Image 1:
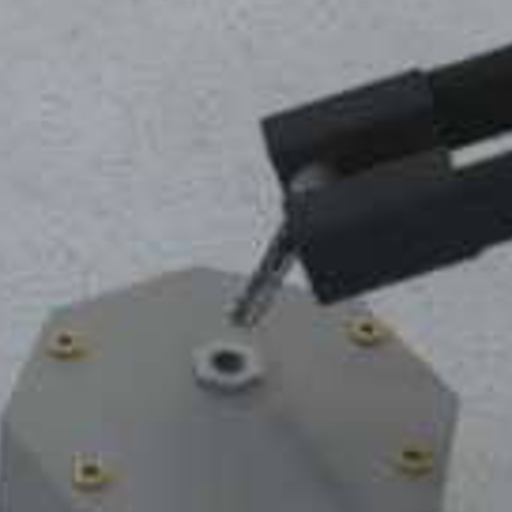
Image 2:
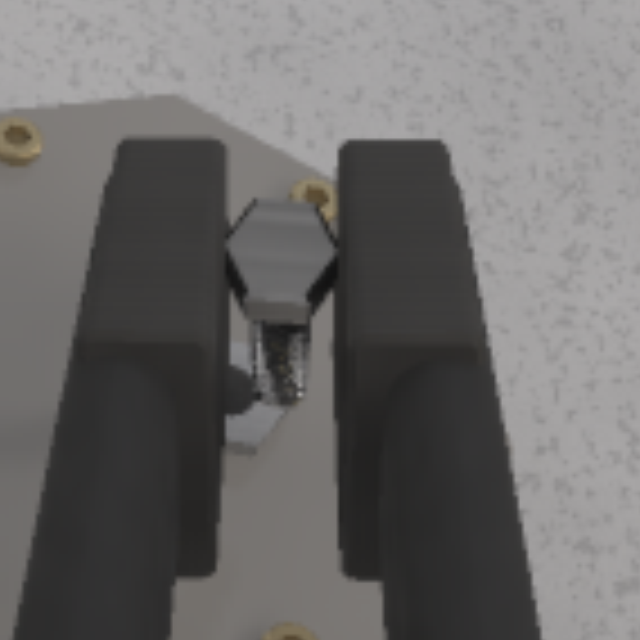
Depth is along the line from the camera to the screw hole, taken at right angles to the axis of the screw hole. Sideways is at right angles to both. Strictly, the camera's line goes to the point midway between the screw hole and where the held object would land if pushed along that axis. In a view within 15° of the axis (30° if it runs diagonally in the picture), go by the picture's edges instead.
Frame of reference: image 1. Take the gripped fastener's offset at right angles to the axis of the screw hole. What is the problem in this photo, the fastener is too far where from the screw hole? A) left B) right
B
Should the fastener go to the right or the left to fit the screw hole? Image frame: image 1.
It should go to the left.
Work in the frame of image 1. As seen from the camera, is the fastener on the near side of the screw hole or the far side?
far
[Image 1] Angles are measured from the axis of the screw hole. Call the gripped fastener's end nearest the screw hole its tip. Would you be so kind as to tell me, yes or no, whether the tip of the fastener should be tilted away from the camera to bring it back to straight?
No
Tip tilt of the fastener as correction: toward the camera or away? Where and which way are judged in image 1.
As correction, the tip should be tilted 9° toward the camera.
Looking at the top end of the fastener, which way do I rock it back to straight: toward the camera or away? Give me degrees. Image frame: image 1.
Away from the camera, 9°
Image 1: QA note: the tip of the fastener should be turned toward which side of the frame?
Right
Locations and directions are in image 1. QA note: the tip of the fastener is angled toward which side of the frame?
Left
